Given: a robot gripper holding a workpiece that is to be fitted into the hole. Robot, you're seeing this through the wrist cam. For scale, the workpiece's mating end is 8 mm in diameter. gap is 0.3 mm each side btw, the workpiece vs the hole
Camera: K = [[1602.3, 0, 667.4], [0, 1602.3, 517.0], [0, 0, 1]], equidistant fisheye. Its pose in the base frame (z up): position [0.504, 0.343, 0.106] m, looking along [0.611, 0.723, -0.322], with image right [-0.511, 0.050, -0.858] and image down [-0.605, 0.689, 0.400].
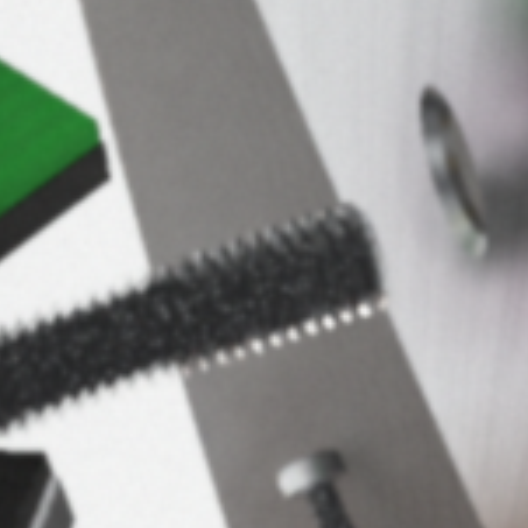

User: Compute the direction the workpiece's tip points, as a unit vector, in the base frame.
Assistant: [-0.07, 0.03, -1.00]

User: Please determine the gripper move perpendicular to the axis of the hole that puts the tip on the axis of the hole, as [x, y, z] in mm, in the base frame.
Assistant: [-10.5, -11.6, 0.4]

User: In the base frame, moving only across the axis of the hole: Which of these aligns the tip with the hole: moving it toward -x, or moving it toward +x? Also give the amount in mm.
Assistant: 10.5 mm -x

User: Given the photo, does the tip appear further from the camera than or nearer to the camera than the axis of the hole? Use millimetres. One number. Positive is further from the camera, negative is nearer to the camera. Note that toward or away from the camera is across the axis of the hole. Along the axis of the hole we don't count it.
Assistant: +15.2

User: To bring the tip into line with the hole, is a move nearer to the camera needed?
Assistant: yes
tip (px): (372, 253)
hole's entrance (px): (451, 171)
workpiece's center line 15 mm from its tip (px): (161, 324)
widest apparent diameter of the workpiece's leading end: 112 px
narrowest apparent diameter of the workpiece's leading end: 21 px
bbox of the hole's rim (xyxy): [426, 101, 479, 240]
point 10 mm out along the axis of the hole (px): (290, 221)
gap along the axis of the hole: 3.1 mm
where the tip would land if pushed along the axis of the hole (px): (415, 239)
